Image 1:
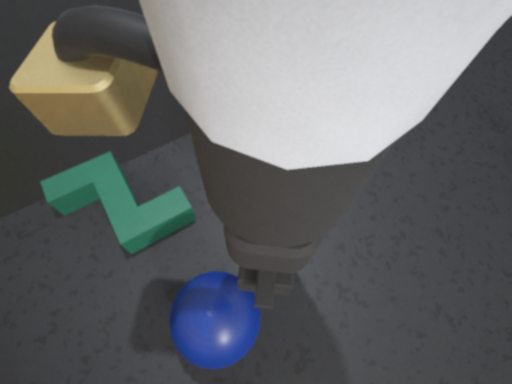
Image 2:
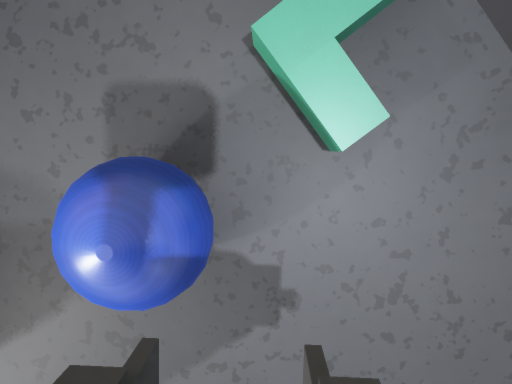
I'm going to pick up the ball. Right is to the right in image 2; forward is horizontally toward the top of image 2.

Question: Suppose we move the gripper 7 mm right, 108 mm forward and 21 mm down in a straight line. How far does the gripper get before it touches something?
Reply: All the way
